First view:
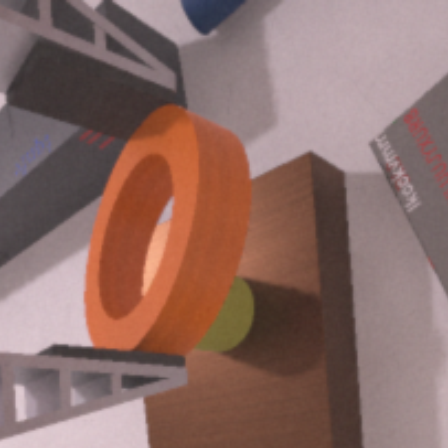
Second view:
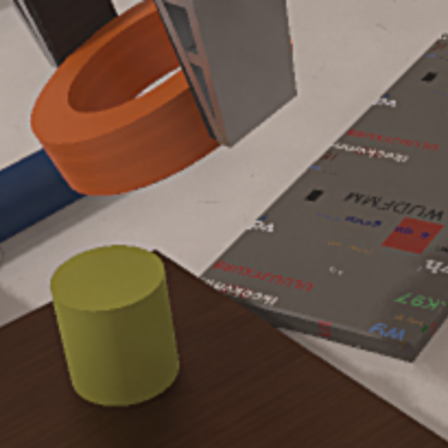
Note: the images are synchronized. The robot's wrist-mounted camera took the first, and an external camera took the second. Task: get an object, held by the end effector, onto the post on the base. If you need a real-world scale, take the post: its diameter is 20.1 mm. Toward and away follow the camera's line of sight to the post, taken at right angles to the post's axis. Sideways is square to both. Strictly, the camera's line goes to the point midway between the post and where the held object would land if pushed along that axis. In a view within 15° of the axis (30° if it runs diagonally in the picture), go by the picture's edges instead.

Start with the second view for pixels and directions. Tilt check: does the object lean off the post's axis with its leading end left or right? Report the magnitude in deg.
22.2° right
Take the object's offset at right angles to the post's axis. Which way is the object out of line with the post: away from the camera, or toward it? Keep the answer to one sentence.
It is out of line away from the camera.
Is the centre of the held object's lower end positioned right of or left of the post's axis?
Right
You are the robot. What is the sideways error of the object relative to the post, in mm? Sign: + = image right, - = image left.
+16.1 mm
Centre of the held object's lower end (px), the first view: (179, 255)
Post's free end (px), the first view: (174, 305)
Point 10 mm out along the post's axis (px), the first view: (147, 300)
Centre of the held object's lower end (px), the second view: (175, 108)
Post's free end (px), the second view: (106, 276)
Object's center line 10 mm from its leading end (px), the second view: (145, 57)
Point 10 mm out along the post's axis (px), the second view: (97, 226)
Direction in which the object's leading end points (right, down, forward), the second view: [0.48, 0.62, 0.62]
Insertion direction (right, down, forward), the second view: [0.11, 0.71, 0.70]
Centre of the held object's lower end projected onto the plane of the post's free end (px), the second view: (191, 227)
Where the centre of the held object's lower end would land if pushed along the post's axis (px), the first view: (242, 272)
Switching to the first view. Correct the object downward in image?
Yes
